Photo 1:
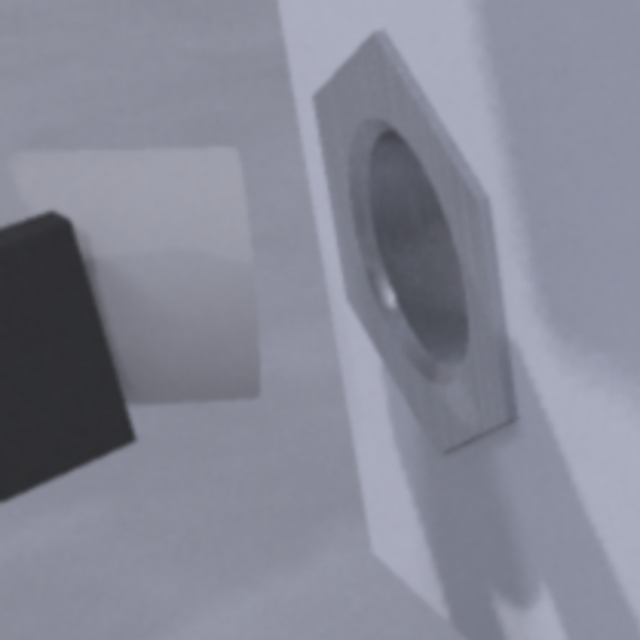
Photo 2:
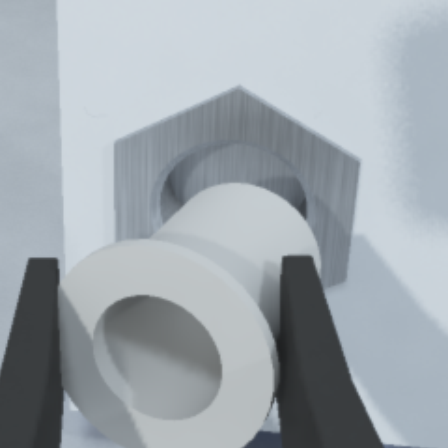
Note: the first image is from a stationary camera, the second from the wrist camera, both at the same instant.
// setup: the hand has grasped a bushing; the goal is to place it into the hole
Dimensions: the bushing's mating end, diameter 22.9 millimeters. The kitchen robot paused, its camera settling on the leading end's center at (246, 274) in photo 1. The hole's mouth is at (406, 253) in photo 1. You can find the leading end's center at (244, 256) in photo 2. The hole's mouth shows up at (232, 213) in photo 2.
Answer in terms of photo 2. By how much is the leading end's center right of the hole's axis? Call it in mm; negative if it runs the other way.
+2.9
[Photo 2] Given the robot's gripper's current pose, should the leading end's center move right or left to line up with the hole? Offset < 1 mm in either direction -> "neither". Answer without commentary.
Left
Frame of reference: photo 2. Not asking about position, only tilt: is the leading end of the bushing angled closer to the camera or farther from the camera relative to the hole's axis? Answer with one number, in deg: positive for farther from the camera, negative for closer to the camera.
+5
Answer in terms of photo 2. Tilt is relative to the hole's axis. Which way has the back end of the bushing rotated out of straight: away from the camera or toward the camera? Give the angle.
Toward the camera, 5°
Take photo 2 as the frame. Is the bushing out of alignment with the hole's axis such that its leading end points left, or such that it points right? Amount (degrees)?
16 degrees right
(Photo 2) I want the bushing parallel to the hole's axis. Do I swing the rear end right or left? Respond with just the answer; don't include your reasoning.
Right
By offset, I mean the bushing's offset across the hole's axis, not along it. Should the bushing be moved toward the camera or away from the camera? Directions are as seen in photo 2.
away from the camera
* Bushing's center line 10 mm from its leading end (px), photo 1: (131, 278)
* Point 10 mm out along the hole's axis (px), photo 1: (309, 278)
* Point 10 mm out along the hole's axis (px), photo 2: (226, 247)
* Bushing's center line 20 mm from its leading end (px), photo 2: (191, 317)
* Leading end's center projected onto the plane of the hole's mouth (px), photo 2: (253, 198)
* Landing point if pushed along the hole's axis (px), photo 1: (415, 232)
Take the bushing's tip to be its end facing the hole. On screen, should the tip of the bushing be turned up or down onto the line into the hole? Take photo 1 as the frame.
up
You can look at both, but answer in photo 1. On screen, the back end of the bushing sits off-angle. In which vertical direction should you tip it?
Down
